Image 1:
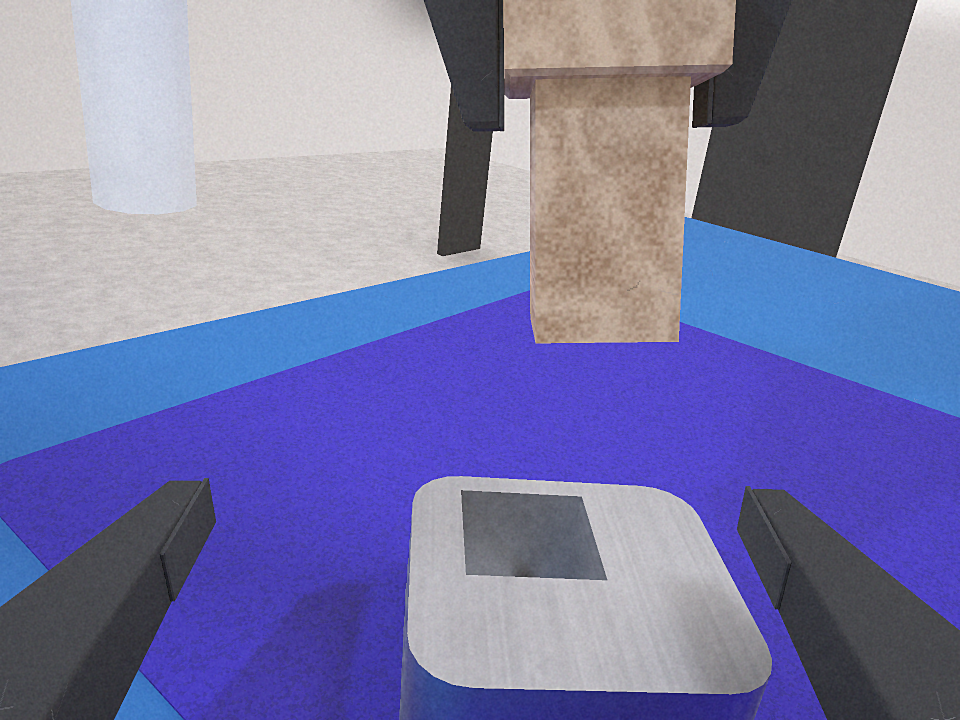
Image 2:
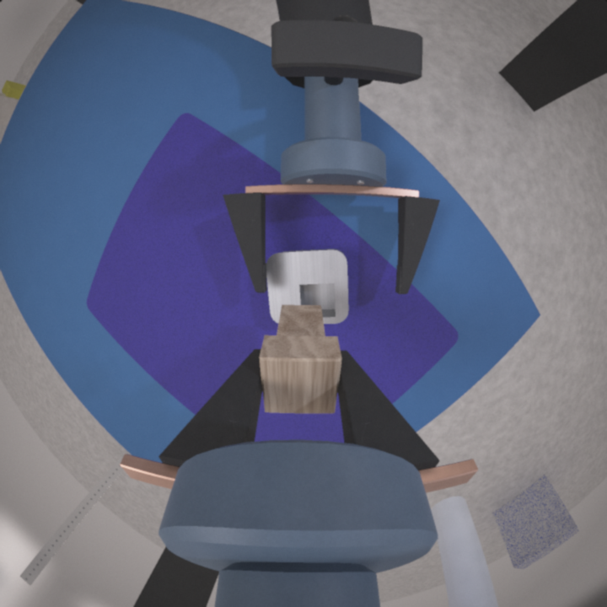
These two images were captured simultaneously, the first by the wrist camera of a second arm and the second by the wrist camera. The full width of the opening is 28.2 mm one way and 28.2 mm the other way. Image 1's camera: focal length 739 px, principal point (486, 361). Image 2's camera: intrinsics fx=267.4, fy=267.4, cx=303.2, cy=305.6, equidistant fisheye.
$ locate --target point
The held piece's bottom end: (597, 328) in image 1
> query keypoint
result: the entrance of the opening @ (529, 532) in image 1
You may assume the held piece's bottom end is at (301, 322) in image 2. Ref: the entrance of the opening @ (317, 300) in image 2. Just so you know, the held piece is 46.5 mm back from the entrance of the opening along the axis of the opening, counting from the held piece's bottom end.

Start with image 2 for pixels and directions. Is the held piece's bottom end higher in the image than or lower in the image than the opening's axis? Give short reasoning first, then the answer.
Leading end at (301, 322), opening at (317, 300)
Gap along the axis ≈ 46.5 mm
Pushed straight in, it lands at (308, 304)
Its miss has a component of 4.1 px toward the bottom of the picture
Scale that way ≈ 1.19 px/mm
Offset = 4.1 / 1.19 = 3.4 mm
=> lower
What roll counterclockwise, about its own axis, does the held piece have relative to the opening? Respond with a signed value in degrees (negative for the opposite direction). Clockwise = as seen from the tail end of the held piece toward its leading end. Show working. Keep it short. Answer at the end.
Across its leading end, its midline runs from (282, 321) to (320, 322)
Matched to the opening, that would run from (282, 323) to (320, 321)
So it's rolled about 5° clockwise
=> -5
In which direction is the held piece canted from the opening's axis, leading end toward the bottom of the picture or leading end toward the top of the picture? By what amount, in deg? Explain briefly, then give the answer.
Leading end at (301, 322)
50 mm back along its center line: (300, 371)
If it were straight, that would be at (287, 354)
The difference has a component of 17.4 px toward the bottom of the picture
At about 1.82 px/mm, that's 17.4 / 1.82 = 9.6 mm
Its tail end leans asin(9.6 / 50) = 11° that way, so its leading end points toward the top of the picture
=> 11 degrees up
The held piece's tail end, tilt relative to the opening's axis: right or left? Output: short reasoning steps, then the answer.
Leading end at (301, 322)
50 mm back along its center line: (300, 371)
If it were straight, that would be at (287, 354)
The difference has a component of 12.3 px right
At about 2.03 px/mm, that's 12.3 / 2.03 = 6.1 mm
Its tail end leans asin(6.1 / 50) = 7° that way, so its leading end points left
=> right
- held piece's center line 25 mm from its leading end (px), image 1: (600, 195)
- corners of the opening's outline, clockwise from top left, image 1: (460, 490), (581, 496), (607, 580), (465, 574)
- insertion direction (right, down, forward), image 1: [-0.11, 0.90, 0.42]
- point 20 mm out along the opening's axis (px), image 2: (315, 307)
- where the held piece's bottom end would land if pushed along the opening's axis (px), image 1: (561, 525)
